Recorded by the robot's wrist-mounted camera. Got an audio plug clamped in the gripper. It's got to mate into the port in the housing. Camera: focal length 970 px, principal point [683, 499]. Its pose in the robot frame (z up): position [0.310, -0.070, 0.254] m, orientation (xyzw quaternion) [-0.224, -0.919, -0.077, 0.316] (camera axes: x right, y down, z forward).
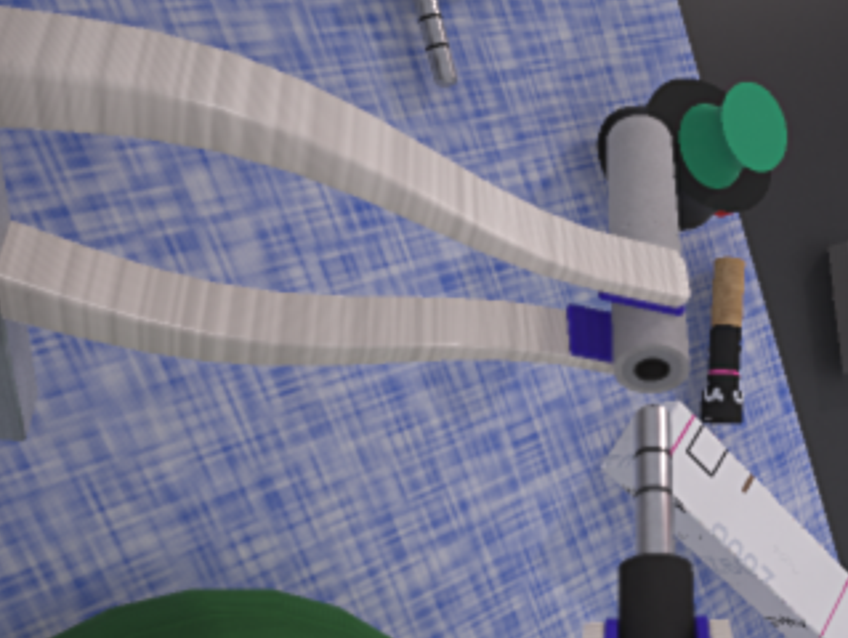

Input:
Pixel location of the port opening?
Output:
[651, 369]
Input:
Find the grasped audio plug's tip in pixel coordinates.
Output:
[652, 411]
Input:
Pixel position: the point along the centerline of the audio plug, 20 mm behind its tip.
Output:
[654, 513]
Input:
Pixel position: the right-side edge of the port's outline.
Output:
[670, 368]
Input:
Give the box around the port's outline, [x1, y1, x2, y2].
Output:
[633, 357, 670, 381]
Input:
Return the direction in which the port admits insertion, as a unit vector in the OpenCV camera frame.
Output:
[-0.06, -0.85, 0.53]
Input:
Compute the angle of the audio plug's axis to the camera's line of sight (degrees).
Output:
56.0 degrees
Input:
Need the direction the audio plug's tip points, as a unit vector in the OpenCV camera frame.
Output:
[-0.03, -0.88, 0.48]
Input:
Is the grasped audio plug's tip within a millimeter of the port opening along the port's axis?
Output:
No
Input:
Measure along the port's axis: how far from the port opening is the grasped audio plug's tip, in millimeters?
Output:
11.1 mm
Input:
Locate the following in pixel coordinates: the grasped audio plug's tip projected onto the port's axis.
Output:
[654, 418]
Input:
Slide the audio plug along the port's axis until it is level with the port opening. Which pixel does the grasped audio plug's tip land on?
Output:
[649, 362]
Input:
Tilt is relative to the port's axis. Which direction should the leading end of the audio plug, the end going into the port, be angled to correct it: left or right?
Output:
left
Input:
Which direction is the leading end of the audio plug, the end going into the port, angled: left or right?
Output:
right
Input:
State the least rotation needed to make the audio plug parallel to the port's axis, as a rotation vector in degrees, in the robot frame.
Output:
[3, -2, -1]
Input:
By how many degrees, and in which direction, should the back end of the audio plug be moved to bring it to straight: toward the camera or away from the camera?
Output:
3.3°, toward the camera
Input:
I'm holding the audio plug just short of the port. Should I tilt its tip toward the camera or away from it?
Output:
Away from the camera.
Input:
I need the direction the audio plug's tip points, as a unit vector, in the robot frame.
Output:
[-0.64, -0.65, -0.40]
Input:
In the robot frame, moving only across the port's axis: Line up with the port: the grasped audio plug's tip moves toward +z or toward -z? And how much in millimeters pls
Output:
-z, 1.1 mm
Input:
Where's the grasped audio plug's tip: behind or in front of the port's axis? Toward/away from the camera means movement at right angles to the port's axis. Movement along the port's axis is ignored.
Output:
In front
